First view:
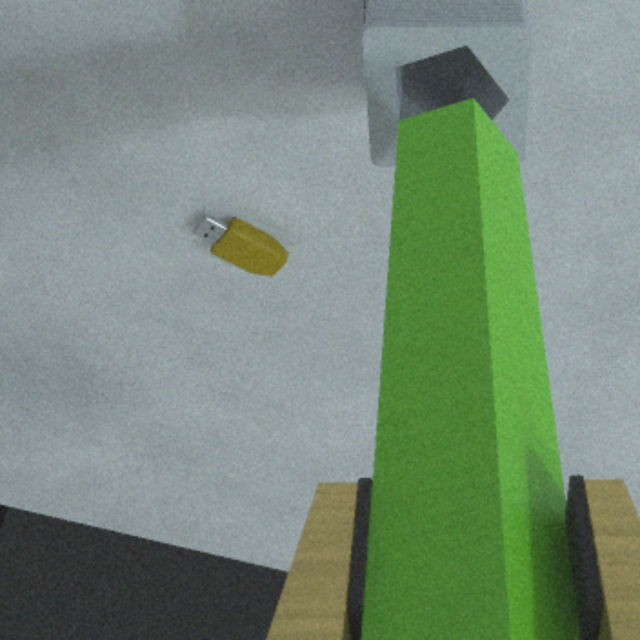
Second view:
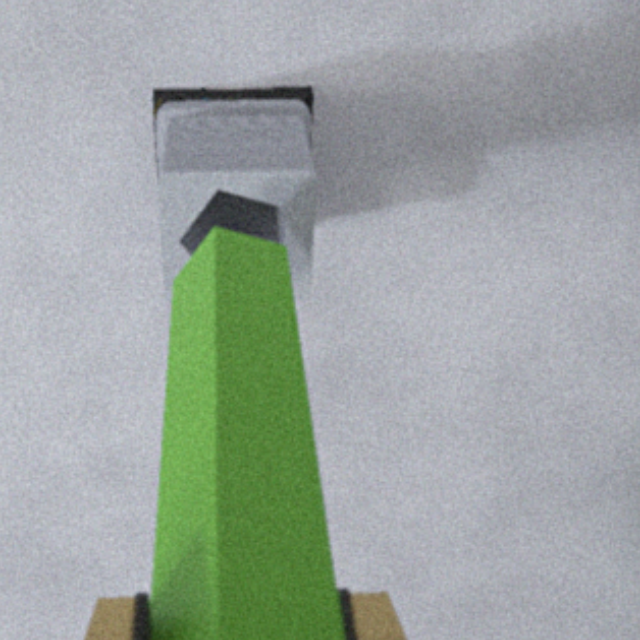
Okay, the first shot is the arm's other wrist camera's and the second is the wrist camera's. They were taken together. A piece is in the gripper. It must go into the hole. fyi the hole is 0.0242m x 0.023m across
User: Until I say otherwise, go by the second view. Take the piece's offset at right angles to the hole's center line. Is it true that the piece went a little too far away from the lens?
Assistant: No
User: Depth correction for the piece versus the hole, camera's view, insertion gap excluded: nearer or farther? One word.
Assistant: farther
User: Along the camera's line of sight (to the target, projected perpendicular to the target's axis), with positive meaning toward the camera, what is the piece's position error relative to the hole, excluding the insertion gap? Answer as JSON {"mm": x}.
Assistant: {"mm": 1.4}
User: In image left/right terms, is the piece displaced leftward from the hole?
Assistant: Yes
